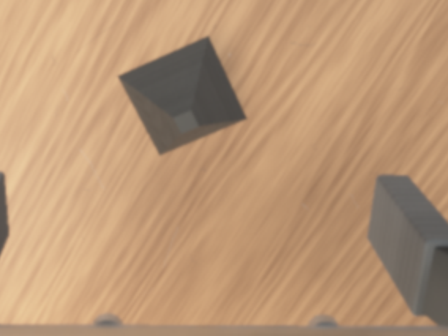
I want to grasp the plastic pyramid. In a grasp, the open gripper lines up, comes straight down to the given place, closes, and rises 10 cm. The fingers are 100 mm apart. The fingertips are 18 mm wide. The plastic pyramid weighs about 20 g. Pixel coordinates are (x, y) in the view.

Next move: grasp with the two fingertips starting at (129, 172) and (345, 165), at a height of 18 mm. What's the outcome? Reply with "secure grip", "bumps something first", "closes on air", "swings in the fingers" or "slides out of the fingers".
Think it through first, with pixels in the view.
Way in: clear.
Between the pads: nothing. They close 7 mm short of it.
Answer: closes on air
